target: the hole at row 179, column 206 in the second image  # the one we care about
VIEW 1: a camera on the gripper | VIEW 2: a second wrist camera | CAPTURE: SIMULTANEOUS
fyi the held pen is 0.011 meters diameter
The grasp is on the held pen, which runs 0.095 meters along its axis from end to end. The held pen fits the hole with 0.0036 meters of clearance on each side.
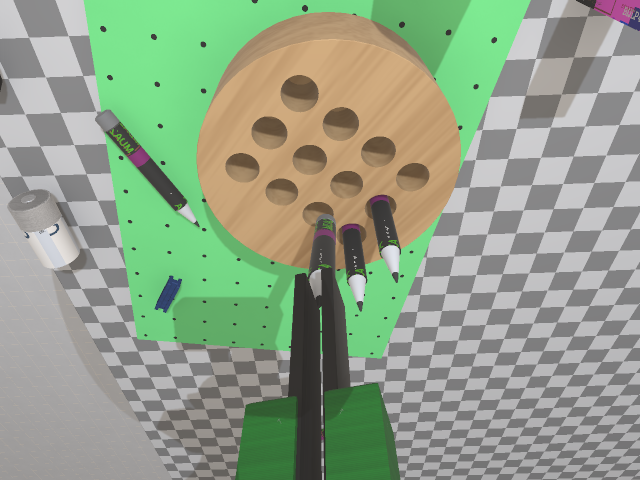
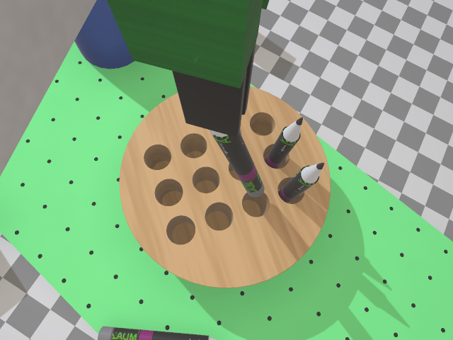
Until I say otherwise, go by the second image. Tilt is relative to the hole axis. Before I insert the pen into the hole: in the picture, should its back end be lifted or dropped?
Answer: Dropped
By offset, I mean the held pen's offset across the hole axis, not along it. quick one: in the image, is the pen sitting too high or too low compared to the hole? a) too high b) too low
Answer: b
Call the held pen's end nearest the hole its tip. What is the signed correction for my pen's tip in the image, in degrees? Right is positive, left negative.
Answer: -19°
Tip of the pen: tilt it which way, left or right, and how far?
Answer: 19° to the left
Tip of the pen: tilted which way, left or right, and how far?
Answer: 19° to the right
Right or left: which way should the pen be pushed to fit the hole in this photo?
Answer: It should be pushed to the left.
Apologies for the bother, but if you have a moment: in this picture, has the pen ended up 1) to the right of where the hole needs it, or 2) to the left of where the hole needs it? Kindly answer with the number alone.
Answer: 1
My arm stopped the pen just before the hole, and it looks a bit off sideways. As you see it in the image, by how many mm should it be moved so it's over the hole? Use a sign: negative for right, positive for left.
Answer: +31 mm
